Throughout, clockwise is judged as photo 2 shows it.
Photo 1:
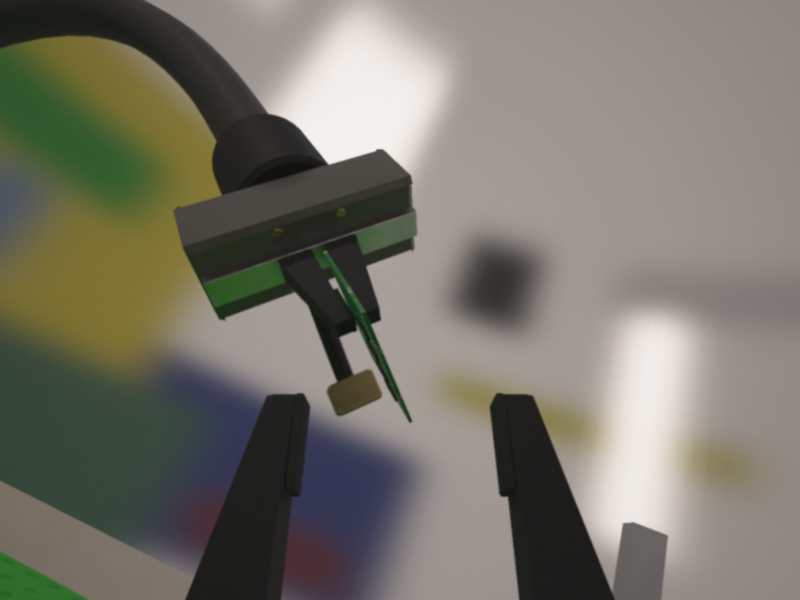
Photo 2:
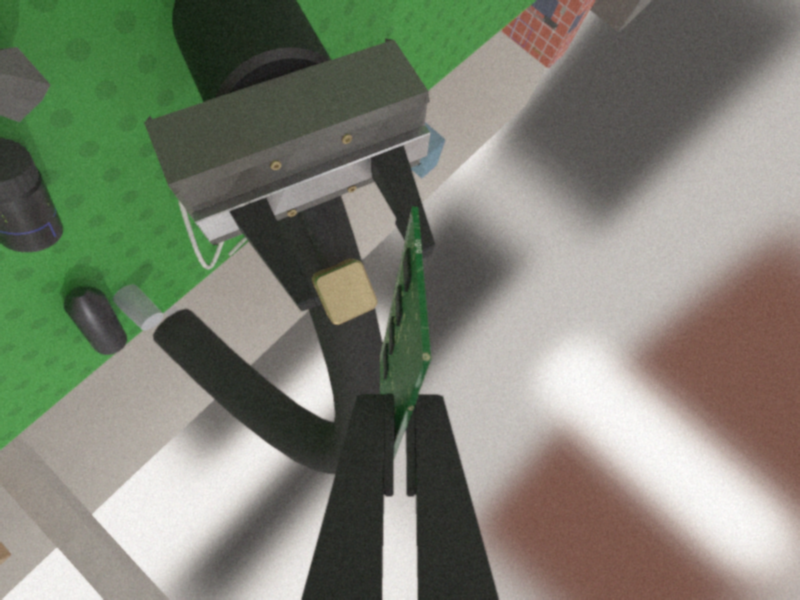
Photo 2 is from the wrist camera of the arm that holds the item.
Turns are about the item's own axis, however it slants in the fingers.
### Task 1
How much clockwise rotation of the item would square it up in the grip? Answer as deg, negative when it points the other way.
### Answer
-8.6

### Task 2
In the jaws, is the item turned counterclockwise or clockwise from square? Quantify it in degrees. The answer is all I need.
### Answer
8.6 deg clockwise
